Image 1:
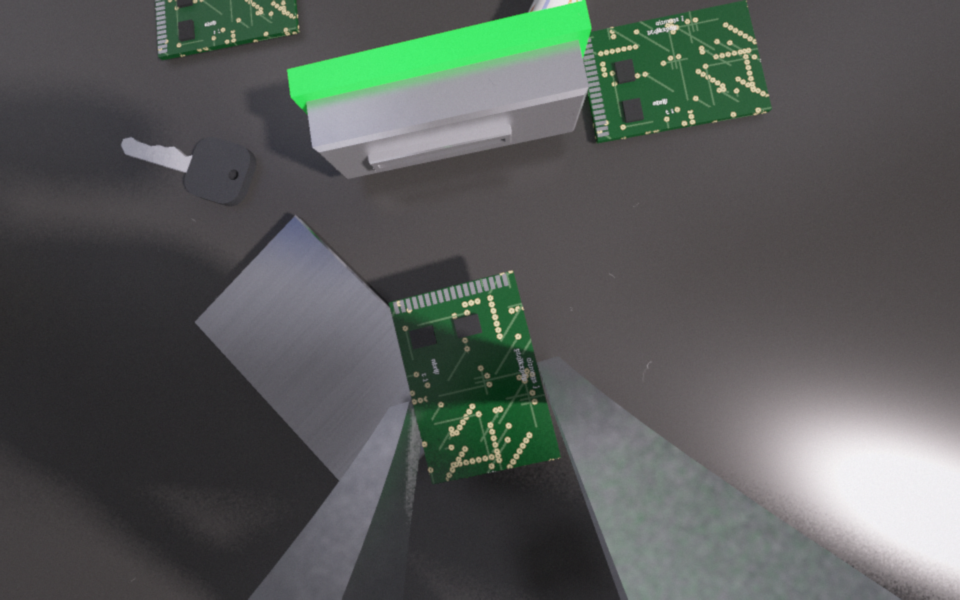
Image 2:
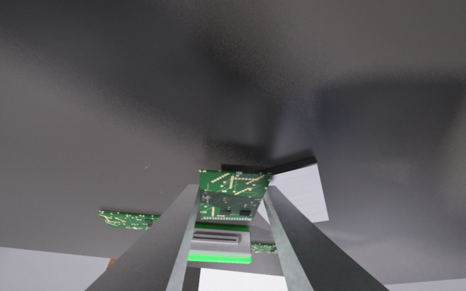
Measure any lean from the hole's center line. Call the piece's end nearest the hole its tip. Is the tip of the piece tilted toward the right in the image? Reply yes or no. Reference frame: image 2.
yes

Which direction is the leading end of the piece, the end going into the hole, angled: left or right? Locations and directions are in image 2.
right

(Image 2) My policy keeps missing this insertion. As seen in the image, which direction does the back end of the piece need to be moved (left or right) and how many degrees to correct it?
Right, 4.7 degrees

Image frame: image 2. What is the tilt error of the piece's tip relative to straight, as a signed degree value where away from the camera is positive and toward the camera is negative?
-1.6°

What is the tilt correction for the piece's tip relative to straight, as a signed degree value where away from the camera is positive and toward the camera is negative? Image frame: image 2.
+1.6°

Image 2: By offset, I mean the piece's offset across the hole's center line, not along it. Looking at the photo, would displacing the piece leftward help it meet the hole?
Yes

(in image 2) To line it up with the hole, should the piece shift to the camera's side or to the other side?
the camera's side

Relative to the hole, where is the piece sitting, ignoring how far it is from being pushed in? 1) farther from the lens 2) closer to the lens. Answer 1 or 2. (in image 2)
1
